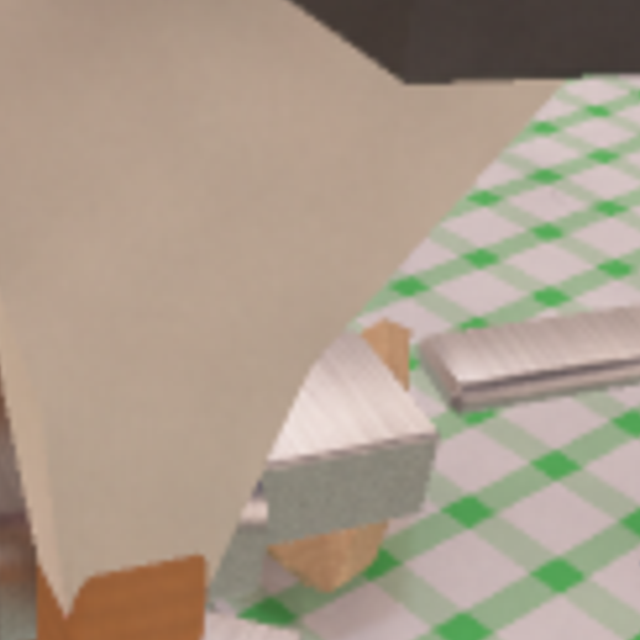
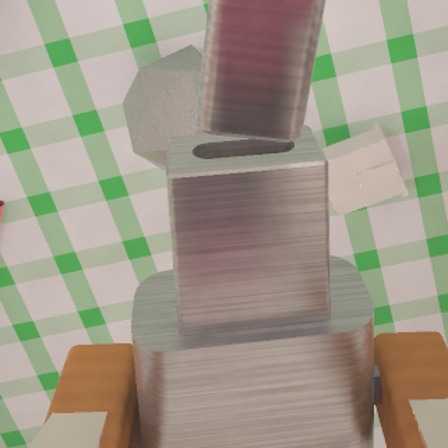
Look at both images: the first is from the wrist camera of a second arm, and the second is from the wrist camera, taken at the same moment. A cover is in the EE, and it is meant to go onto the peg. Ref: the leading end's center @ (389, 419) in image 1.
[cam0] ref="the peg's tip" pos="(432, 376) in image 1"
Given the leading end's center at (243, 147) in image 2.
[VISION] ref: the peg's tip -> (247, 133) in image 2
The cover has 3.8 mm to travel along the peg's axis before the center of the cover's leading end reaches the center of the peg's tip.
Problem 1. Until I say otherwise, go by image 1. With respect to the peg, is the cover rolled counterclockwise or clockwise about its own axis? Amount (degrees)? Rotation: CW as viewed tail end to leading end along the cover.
clockwise, 5°
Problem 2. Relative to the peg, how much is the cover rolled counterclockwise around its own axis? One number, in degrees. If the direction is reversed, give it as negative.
-5
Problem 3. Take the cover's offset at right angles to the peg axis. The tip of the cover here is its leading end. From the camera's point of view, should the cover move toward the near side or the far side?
Toward the near side.
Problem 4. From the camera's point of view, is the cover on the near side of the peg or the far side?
The far side.
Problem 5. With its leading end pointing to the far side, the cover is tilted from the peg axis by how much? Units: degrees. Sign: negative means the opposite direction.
11
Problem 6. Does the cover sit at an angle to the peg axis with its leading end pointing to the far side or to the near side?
far side
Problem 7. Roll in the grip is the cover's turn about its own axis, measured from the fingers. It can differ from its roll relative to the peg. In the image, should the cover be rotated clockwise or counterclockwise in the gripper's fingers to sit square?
counterclockwise
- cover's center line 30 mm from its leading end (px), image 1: (52, 479)
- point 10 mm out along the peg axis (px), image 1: (320, 393)
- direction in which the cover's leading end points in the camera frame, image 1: [0.86, -0.14, 0.50]
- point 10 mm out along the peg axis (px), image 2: (235, 221)
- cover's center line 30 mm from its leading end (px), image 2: (255, 394)
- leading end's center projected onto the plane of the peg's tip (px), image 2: (248, 114)
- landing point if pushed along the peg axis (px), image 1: (431, 412)
